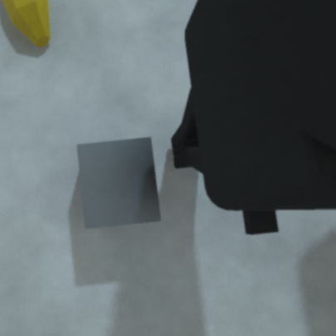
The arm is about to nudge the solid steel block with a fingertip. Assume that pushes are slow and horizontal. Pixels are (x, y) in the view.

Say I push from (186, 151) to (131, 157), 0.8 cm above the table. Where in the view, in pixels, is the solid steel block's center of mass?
(117, 185)

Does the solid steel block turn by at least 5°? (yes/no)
yes
